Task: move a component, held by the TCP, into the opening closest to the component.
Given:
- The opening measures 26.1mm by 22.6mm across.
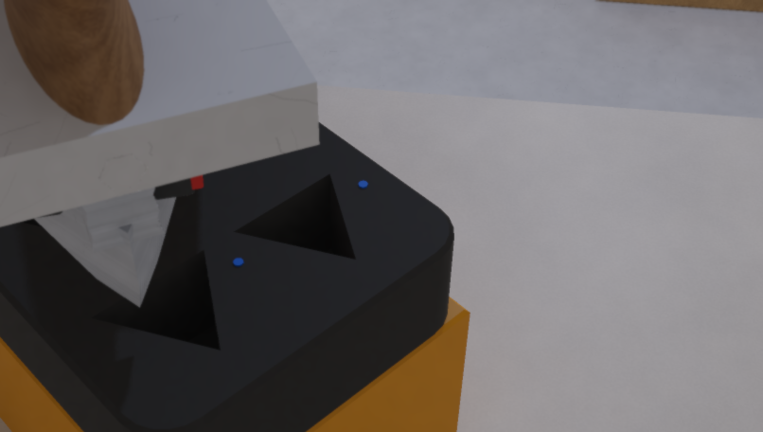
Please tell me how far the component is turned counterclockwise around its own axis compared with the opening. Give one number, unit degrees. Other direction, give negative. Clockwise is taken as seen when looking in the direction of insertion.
-21
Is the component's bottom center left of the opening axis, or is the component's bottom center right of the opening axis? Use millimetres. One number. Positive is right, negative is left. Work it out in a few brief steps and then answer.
Bottom at [131, 282], opening at [172, 304]
Gap along the axis ≈ 11.9 mm
Pushed straight in, it lands at [141, 325]
Its miss has a component of 34.5 px left
Scale that way ≈ 5.47 px/mm
Offset = 34.5 / 5.47 = 6.3 mm
Answer: -6.3
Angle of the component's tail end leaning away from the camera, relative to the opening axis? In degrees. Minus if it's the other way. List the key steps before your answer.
If it were straight, the component would be seen about 44° from end-on
It's seen about 44° from end-on
Its tail end leans 44 - 44 = 0°
Answer: 0
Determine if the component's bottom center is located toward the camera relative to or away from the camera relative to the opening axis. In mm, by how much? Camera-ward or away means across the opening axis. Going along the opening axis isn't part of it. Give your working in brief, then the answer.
Bottom at [131, 282], opening at [172, 304]
Gap along the axis ≈ 11.9 mm
Pushed straight in, it lands at [141, 325]
Its miss has a component of 14.0 px toward the camera
Scale that way ≈ 3.99 px/mm
Offset = 14.0 / 3.99 = 3.5 mm
Answer: Toward, 3.5 mm
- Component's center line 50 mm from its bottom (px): [78, 49]
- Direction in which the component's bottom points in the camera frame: [-0.02, 0.71, 0.70]
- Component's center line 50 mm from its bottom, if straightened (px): [78, 49]
